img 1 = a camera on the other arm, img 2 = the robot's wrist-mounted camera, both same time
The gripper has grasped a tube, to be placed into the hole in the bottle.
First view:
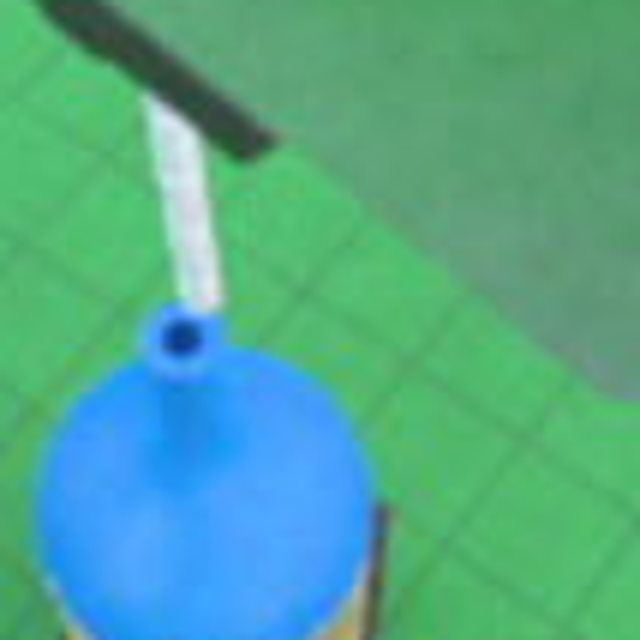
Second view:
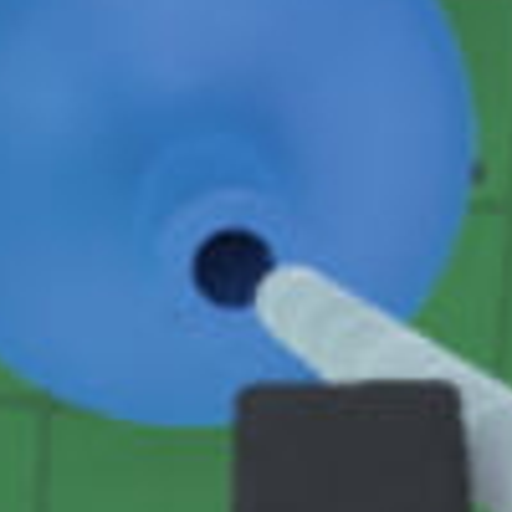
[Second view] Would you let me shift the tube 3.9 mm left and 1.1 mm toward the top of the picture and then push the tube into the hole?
Not yet. Swing the tube's rear end 3 deg left and 6 deg toward the bottom of the picture, pivoting on its tip. Then make that move, and slide it straight in.
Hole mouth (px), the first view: [182, 338]
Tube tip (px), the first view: [200, 297]
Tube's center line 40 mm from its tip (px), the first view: [171, 120]
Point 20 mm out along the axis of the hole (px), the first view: [173, 272]
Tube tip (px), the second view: [292, 302]
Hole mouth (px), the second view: [233, 268]
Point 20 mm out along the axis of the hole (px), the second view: [254, 323]
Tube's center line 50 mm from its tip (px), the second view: [432, 401]
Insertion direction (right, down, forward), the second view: [-0.08, 0.06, 0.99]
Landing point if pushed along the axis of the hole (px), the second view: [283, 281]
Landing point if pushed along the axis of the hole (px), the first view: [203, 322]
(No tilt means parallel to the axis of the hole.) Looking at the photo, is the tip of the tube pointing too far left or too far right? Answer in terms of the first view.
It's pointing too far right.
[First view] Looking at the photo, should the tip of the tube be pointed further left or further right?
It should be pointed further left.
